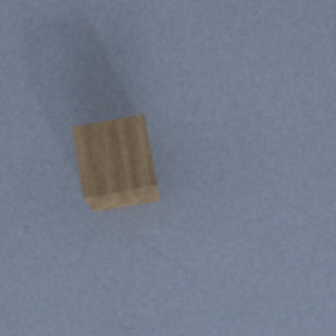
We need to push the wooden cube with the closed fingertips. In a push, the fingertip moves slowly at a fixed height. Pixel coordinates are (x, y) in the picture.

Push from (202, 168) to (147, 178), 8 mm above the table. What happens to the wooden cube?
It slides, and turns clockwise by about 25° (seen from above).
